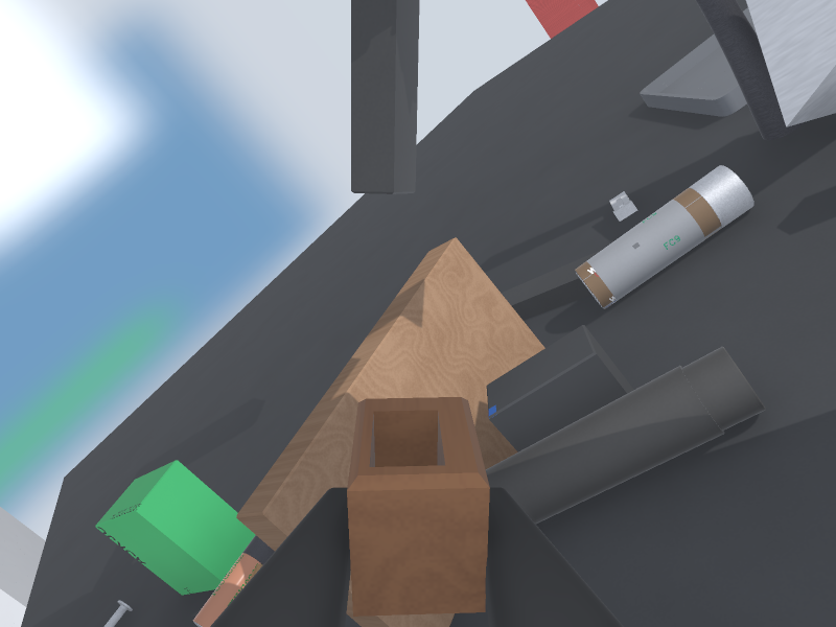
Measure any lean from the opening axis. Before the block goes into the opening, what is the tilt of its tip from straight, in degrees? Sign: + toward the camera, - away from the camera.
+6°
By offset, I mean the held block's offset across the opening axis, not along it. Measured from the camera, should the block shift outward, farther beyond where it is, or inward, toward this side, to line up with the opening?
Inward
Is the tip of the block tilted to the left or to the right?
The tip is tilted to the left.
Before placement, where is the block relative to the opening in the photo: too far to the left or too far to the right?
It's too far to the left.
